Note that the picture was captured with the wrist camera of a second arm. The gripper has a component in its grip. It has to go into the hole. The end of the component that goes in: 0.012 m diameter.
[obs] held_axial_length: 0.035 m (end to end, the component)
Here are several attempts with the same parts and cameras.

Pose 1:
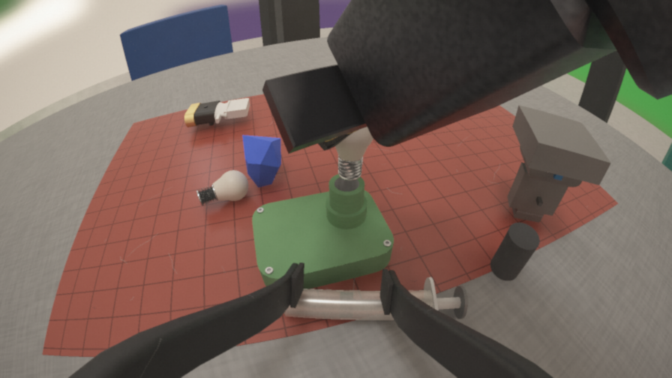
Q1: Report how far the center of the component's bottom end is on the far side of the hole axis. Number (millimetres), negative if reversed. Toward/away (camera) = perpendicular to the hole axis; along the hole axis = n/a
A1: 1

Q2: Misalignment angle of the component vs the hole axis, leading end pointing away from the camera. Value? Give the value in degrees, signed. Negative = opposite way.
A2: 2
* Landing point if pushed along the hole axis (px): (349, 181)

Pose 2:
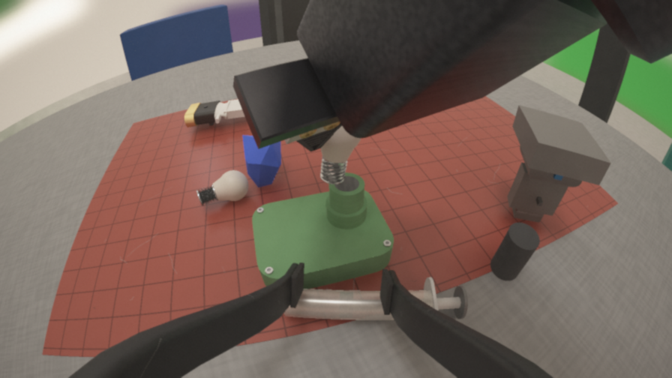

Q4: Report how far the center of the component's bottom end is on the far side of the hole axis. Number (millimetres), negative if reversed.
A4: -4

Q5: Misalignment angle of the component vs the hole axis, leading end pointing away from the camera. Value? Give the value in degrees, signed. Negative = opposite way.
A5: -6
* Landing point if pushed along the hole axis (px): (332, 189)

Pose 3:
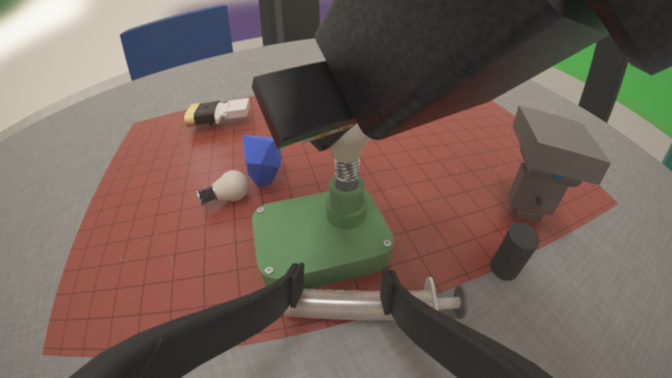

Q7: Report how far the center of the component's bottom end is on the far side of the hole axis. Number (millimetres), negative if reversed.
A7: 0

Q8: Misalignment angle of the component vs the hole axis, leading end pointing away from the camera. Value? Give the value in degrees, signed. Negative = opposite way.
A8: 0
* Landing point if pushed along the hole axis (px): (346, 183)

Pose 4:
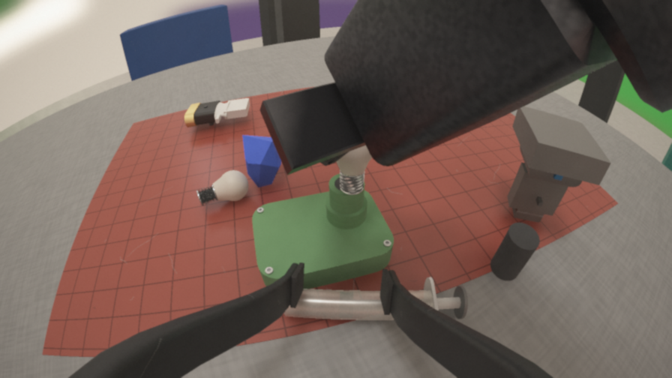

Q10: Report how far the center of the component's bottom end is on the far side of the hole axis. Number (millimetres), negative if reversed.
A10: -4

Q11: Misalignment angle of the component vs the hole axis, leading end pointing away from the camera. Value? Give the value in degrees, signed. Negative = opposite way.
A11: 0
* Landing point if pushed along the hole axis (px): (351, 188)

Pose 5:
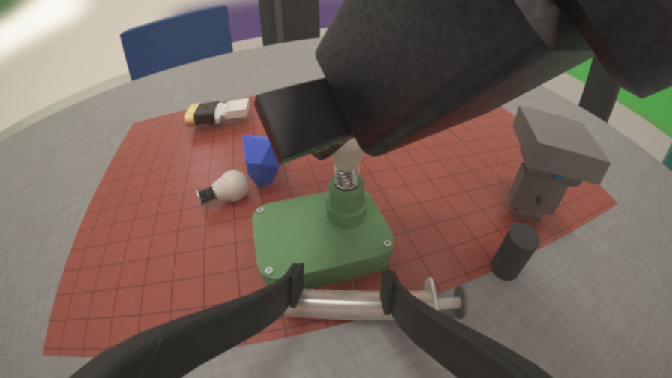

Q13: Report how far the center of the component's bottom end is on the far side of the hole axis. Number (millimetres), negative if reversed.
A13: 0

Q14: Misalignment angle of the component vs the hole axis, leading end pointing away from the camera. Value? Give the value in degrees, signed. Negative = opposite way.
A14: 0
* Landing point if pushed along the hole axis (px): (346, 183)

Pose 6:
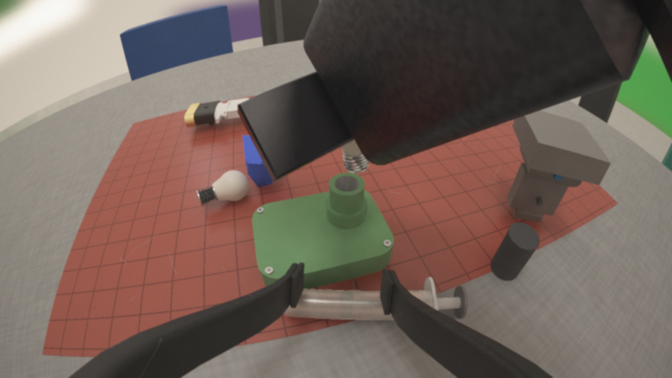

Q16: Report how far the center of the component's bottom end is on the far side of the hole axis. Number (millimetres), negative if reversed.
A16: -2

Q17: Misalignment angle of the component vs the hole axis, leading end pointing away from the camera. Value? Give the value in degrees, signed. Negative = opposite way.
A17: 8
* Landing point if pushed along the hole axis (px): (355, 186)

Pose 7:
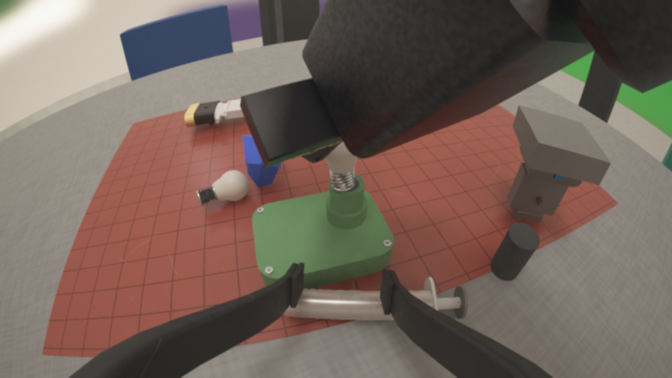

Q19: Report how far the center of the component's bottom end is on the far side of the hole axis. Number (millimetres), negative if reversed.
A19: -1

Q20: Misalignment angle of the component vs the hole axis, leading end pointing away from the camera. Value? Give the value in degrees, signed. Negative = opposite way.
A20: 3
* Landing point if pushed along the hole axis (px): (342, 185)
